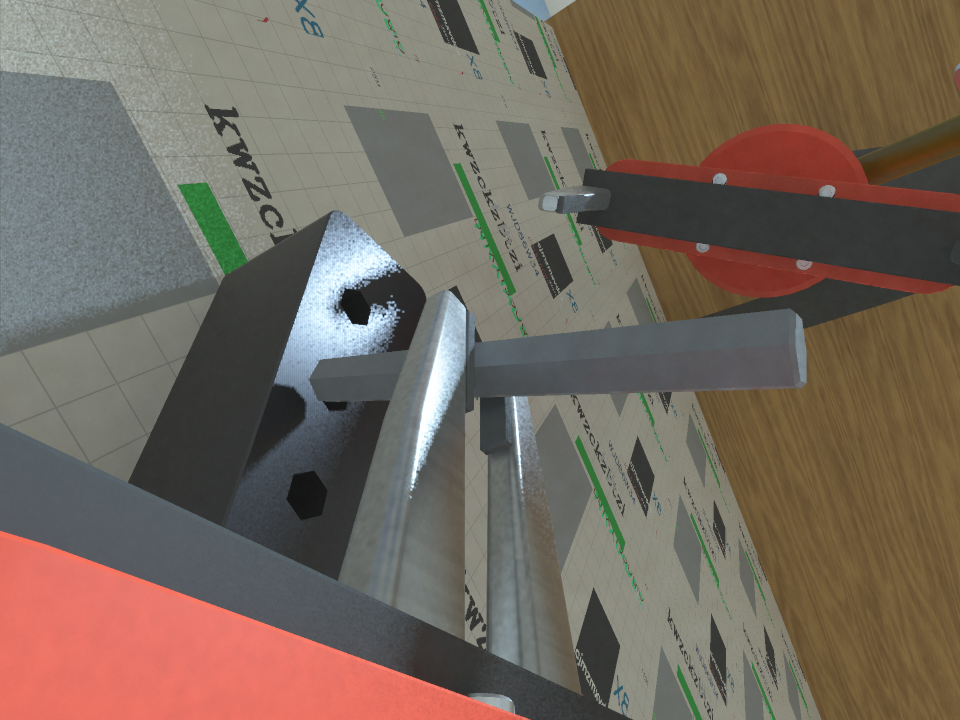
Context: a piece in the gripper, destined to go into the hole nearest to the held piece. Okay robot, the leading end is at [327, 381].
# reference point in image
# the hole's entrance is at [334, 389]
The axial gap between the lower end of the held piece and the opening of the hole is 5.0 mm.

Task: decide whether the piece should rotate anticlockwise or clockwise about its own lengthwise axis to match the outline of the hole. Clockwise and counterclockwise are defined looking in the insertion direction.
Anticlockwise
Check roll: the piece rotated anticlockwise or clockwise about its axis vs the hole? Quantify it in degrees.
Clockwise, 5 degrees
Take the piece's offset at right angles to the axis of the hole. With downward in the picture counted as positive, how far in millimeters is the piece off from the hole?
-2.5 mm
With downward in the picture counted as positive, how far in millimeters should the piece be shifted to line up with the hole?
+2.5 mm
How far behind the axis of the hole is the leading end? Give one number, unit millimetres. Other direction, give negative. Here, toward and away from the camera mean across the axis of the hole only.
-6.3
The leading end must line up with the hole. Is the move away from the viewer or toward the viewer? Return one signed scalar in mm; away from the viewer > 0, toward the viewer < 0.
6.3
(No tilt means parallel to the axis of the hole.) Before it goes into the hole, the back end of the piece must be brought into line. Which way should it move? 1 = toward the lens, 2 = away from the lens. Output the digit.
2
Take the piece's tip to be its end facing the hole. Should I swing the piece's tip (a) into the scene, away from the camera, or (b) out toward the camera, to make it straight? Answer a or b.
b
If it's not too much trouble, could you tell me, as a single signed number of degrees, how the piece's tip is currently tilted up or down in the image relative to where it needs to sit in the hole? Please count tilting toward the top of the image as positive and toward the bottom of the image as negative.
+11°
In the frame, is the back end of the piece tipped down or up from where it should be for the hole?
down
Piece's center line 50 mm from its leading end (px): [516, 368]
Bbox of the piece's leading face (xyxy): [310, 362, 343, 399]
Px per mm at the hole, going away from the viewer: 3.1
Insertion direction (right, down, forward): [-0.82, 0.29, 0.49]
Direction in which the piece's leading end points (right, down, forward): [-0.79, 0.07, 0.61]
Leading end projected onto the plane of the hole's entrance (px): [312, 386]
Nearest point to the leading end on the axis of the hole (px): [349, 384]
